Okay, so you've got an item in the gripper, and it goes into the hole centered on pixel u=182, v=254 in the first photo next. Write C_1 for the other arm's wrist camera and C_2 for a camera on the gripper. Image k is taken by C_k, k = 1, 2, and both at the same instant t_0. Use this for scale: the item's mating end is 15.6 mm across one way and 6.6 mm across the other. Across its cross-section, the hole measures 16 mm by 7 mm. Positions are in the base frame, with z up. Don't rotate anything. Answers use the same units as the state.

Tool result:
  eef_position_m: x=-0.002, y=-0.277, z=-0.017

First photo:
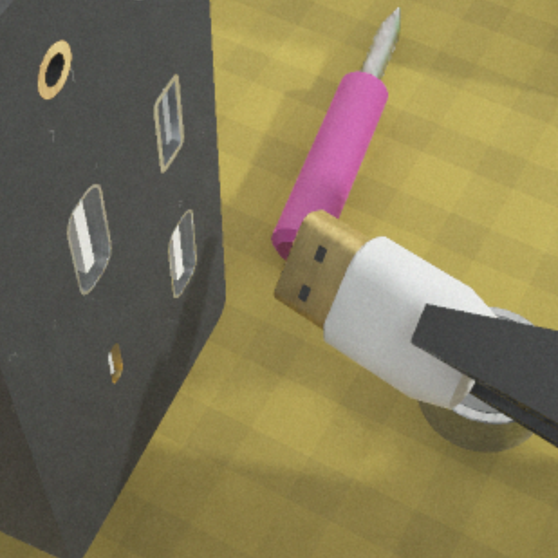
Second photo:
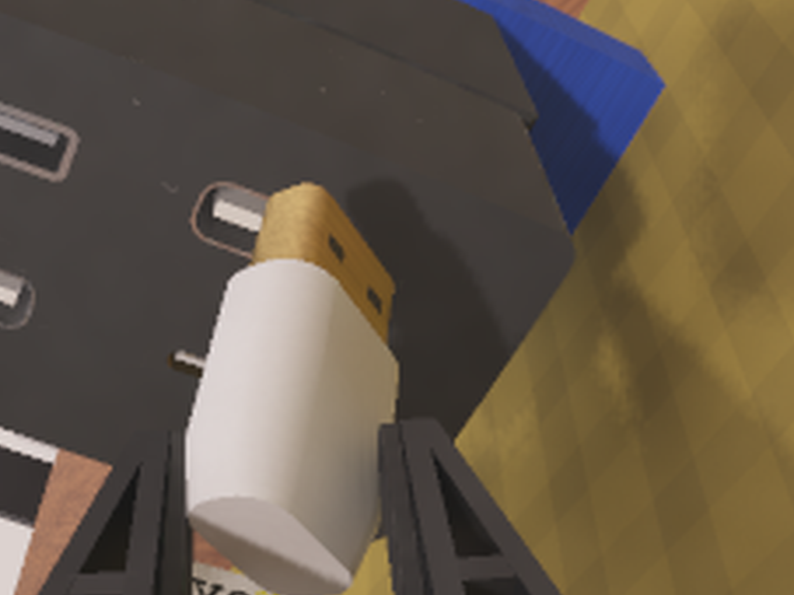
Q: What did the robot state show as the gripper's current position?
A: x=-0.002, y=-0.277, z=-0.017
